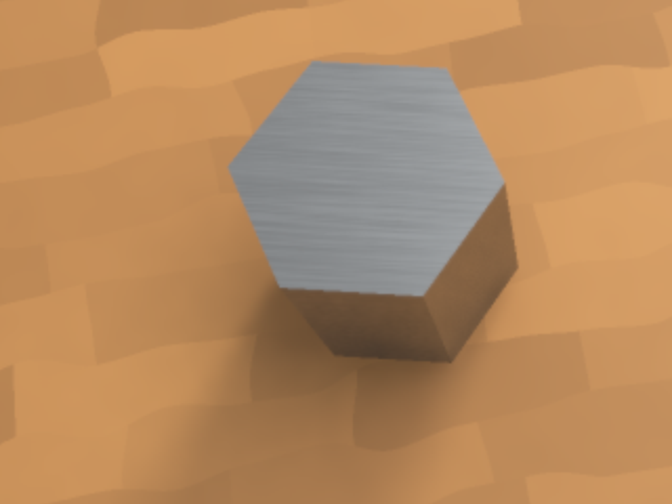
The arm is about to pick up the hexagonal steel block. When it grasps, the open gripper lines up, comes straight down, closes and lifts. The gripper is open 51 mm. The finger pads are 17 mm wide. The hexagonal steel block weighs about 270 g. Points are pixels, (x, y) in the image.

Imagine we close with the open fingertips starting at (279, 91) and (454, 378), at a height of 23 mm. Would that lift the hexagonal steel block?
Yes.
